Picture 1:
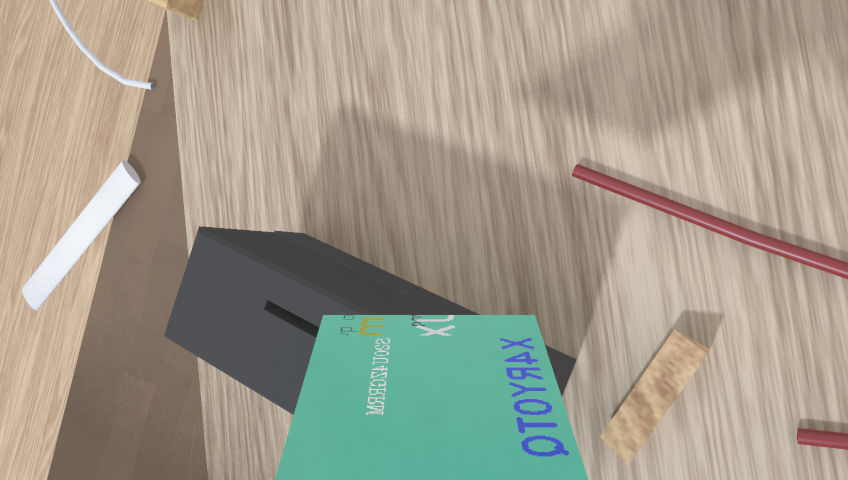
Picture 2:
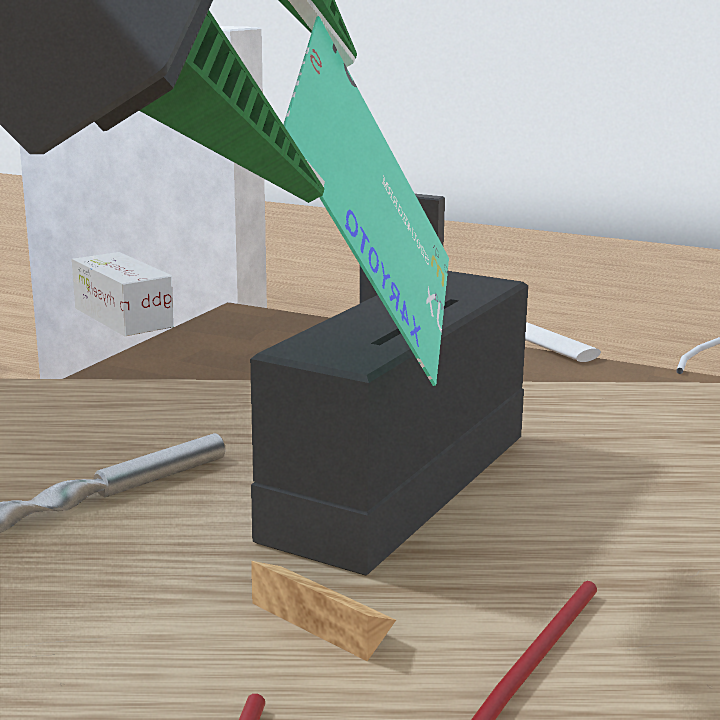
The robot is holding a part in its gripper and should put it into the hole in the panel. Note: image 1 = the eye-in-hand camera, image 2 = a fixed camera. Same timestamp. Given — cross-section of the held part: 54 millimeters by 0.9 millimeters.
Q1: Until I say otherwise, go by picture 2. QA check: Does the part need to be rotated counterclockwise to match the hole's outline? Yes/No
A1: No
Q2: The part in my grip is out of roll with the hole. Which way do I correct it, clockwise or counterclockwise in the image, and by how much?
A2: Clockwise, by 16.8°.
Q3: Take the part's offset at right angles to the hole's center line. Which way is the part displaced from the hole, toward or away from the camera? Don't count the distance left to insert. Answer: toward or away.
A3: toward
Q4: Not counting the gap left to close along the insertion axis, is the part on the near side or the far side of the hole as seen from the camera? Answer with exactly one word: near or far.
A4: near
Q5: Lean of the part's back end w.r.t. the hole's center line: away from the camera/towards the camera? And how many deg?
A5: 23.9° towards
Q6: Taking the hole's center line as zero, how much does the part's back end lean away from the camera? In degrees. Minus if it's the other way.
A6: -23.9
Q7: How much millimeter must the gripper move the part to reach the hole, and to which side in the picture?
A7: 7 mm to the left
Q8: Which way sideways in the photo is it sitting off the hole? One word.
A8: right
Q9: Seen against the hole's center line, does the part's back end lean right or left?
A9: left
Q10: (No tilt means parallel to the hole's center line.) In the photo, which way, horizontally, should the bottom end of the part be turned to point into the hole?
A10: Left
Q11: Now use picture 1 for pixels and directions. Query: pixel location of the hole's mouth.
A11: (337, 343)
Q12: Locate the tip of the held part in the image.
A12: (429, 315)
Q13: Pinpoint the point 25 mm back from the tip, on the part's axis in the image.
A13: (429, 367)
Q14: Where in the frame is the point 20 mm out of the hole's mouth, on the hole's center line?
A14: (296, 350)
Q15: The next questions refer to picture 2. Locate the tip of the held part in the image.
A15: (441, 318)
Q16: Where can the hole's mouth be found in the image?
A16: (417, 320)
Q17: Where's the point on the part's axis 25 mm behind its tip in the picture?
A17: (405, 254)
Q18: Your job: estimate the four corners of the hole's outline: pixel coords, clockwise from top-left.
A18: (370, 343), (450, 299), (459, 300), (379, 345)
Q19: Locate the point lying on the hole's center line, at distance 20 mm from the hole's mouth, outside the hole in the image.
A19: (419, 259)
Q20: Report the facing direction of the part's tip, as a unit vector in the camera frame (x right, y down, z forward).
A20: [0.44, 0.68, 0.59]
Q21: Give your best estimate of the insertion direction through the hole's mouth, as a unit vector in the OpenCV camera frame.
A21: [-0.01, 0.95, 0.32]
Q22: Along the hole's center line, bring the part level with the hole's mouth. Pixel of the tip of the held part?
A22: (440, 357)
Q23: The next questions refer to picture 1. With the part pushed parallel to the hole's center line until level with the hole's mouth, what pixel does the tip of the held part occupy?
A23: (447, 313)
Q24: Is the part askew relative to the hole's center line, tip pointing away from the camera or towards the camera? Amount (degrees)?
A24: 21.1° away
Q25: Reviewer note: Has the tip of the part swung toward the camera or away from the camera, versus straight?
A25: The tip has swung 21.1° away from the camera.
